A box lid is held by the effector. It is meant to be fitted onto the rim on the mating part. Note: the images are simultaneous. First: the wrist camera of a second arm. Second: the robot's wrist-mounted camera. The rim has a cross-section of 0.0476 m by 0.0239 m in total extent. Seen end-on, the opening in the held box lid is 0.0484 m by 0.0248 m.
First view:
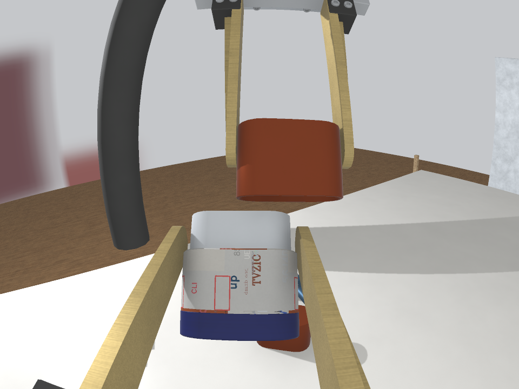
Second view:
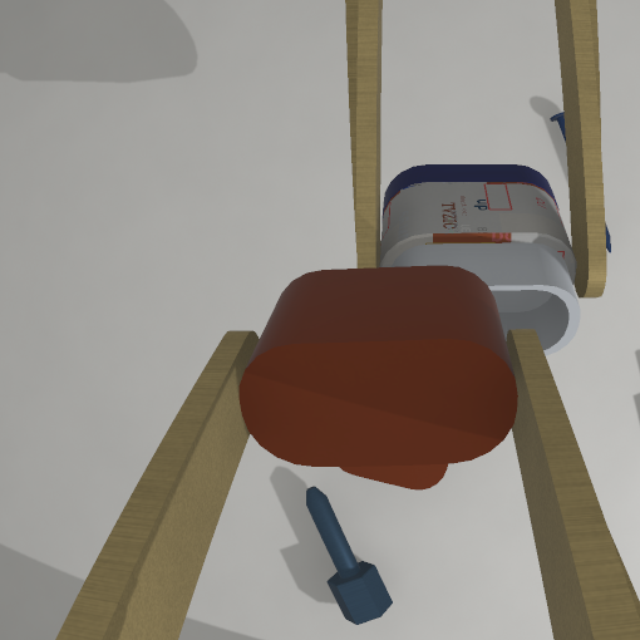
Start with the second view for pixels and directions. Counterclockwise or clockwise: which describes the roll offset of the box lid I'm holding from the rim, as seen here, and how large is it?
Counterclockwise, 2°.
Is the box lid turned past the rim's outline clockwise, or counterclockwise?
counterclockwise
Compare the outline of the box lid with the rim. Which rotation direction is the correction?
Clockwise
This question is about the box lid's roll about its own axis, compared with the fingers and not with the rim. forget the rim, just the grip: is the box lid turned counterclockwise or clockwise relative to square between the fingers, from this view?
counterclockwise
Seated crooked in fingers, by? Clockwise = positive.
-2°
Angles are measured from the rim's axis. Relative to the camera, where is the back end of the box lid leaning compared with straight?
Toward the camera
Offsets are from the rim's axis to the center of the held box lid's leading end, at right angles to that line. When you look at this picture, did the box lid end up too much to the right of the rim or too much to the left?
left
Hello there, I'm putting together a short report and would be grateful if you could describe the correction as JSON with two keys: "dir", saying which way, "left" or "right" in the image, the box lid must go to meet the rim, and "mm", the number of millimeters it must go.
{"dir": "right", "mm": 23.1}
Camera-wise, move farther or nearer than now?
Farther
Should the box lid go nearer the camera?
No
